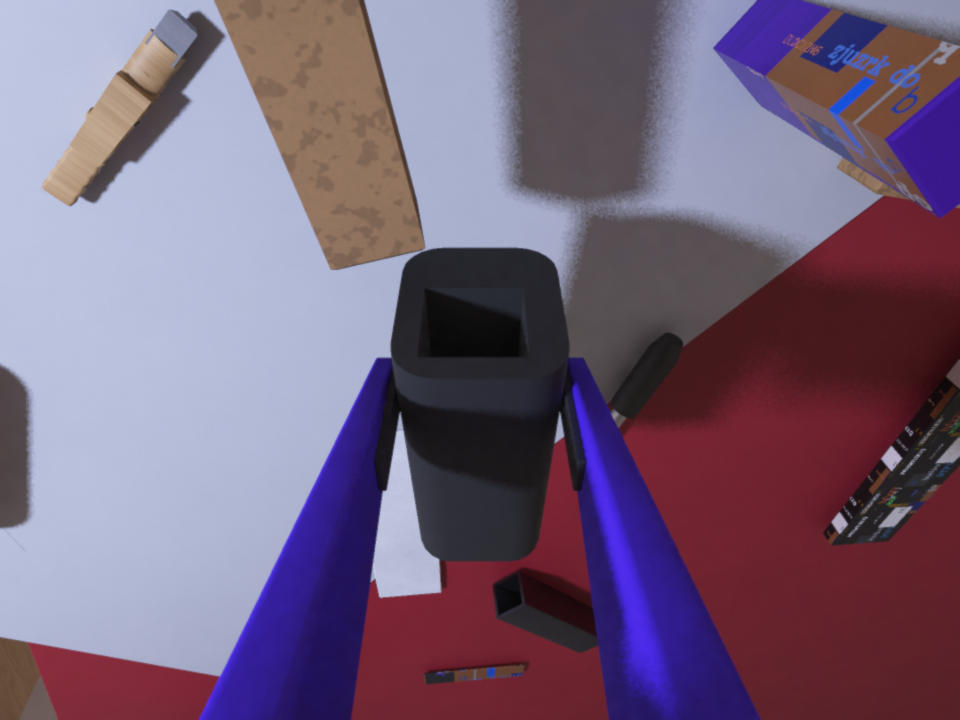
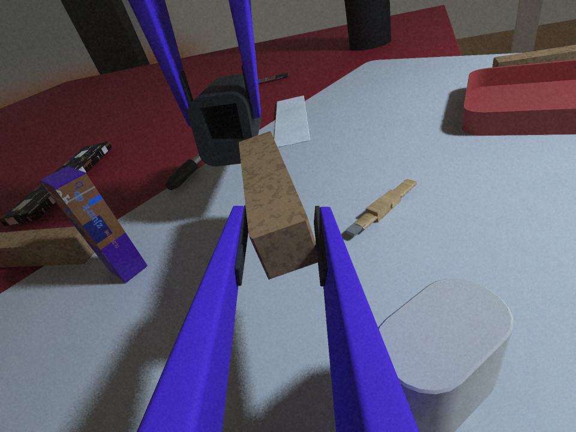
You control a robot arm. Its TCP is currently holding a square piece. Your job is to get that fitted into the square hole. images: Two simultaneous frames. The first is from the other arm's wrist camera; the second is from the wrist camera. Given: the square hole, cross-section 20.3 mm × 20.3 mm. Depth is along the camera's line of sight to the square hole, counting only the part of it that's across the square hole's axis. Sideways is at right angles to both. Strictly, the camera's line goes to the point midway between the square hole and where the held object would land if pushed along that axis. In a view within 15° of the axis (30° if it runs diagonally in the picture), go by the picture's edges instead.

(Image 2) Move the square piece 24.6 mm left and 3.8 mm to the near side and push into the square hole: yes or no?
No. Swing the square piece's rear end 7.3° left and 5.0° to the far side, pivoting on its tip. Roll it 9.7° clockwise, as seen from its rear end. Then make that move, and push it straight in.

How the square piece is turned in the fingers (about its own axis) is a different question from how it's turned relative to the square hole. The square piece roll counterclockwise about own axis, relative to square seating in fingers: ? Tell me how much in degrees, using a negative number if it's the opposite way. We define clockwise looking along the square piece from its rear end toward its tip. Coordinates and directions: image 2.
+18.2
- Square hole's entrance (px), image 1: (473, 320)
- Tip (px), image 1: (377, 237)
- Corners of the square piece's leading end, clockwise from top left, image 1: (338, 224), (414, 207), (421, 250), (336, 270)
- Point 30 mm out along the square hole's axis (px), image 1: (472, 173)
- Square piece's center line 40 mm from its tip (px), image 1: (301, 11)
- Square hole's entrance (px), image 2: (222, 123)
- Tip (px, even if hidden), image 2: (260, 151)
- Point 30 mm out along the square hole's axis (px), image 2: (212, 141)
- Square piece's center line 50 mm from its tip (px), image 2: (270, 188)
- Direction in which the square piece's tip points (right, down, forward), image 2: [-0.16, -0.49, 0.86]
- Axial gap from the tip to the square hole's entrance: 8.7 mm
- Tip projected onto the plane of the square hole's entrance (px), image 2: (260, 146)
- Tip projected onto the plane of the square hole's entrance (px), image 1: (383, 272)
